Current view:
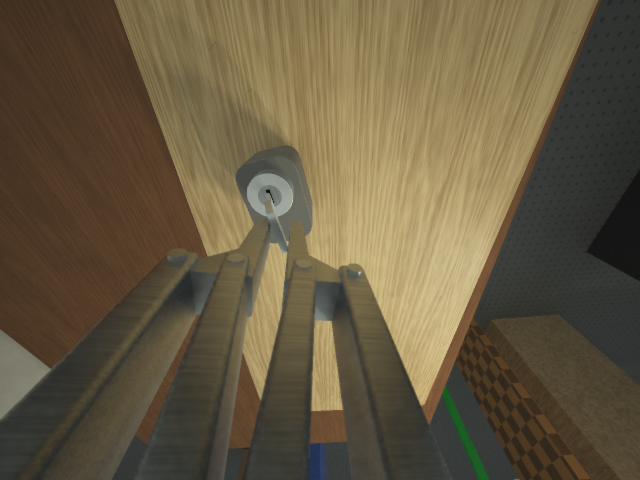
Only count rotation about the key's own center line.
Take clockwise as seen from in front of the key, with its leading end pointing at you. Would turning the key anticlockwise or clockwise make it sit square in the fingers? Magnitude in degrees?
23° anticlockwise
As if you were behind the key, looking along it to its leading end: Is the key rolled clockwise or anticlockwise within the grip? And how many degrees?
23° anticlockwise
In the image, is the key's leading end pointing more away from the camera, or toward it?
Away
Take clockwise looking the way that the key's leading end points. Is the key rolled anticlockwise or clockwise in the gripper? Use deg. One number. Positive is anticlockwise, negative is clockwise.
23
